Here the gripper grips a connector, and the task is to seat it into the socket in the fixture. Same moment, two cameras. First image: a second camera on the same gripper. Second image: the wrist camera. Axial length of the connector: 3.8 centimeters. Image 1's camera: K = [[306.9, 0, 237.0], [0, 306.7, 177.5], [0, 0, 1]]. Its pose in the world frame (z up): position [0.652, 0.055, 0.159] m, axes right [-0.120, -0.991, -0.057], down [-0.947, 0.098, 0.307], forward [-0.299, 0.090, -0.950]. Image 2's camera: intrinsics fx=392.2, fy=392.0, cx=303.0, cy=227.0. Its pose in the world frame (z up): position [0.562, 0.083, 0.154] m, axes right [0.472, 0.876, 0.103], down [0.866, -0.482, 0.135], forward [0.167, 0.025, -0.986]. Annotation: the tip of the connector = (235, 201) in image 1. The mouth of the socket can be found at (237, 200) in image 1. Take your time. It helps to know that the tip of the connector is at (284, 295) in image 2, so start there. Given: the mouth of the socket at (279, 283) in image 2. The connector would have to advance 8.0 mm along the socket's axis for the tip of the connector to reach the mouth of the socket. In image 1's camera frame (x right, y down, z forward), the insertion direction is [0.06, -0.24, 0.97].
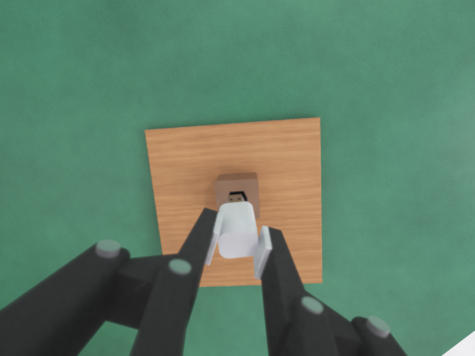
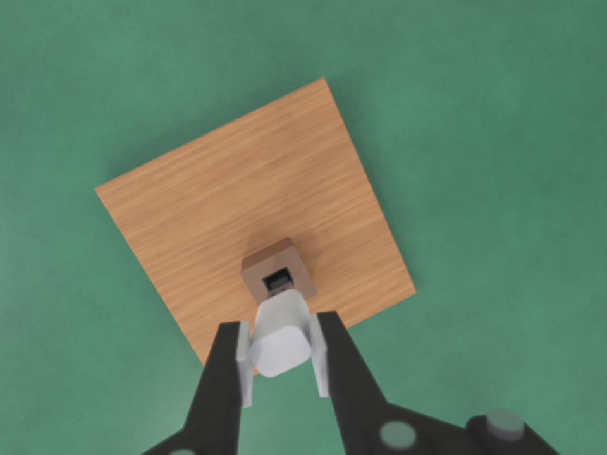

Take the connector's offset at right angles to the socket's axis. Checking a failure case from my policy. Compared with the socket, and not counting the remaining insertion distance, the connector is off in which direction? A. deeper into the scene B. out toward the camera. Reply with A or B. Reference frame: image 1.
B

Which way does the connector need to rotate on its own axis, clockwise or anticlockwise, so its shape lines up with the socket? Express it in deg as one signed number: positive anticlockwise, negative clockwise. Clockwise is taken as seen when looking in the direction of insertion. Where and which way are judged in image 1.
-1

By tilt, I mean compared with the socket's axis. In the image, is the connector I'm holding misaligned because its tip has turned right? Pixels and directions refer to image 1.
No

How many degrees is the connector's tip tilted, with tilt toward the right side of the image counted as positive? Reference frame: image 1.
-6°

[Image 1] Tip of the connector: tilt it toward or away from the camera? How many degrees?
Away, 3°
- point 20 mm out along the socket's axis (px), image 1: (234, 214)
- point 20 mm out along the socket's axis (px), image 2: (284, 306)
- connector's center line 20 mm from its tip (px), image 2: (282, 320)
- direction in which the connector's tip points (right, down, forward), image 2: [-0.02, -0.17, 0.99]
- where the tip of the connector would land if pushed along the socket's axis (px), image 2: (282, 287)
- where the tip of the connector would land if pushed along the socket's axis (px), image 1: (236, 196)

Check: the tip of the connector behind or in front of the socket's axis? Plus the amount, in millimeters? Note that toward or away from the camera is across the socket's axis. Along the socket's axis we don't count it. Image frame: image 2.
1.6 mm behind

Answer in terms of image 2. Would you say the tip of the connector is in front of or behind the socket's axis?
behind
